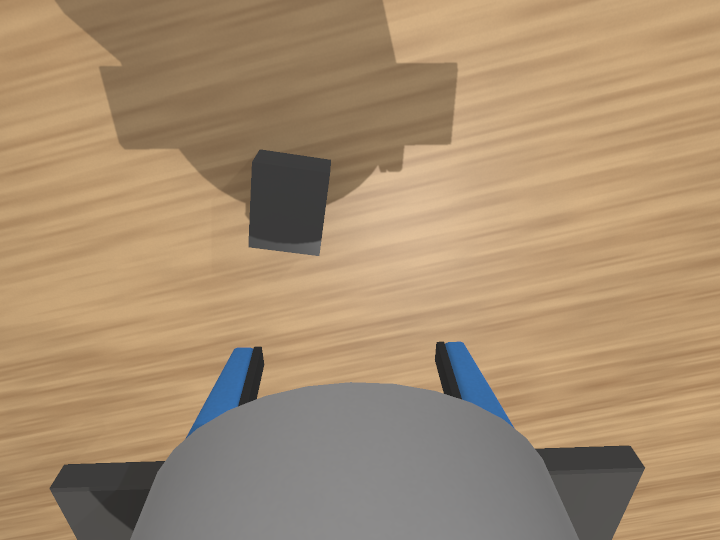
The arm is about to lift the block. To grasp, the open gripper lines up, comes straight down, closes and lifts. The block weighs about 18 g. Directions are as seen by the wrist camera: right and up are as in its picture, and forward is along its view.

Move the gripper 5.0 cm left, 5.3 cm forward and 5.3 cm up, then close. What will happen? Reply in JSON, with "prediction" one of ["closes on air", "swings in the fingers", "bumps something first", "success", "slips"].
{"prediction": "bumps something first"}
